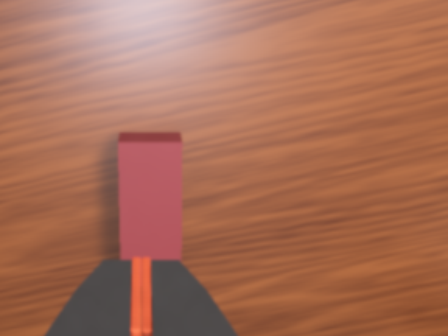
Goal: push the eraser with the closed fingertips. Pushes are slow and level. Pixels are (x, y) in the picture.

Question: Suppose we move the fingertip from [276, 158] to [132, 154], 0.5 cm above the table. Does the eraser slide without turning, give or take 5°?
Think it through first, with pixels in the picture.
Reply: In the picture, it goes mostly left.
The center of mass is at [150, 209].
The push's line passes above the center of mass.
Pushing left, above the center of mass, turns it counterclockwise.
Answer: No.
